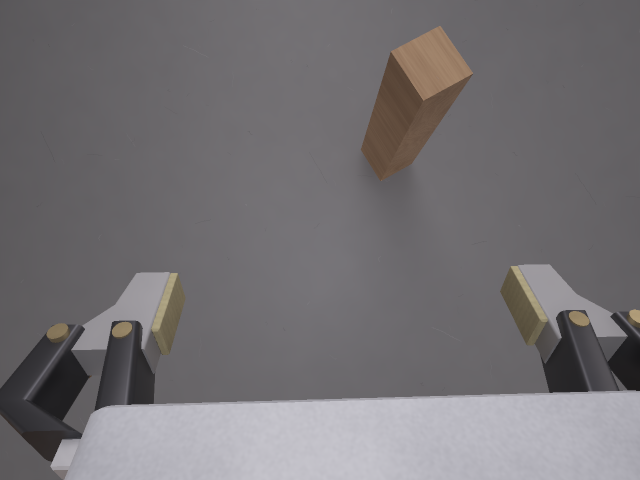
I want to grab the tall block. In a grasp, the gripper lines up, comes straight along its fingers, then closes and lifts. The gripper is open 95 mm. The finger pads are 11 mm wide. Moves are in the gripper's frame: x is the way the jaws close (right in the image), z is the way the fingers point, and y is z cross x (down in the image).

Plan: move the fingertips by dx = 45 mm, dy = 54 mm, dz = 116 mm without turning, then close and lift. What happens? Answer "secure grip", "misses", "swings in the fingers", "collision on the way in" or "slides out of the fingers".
misses
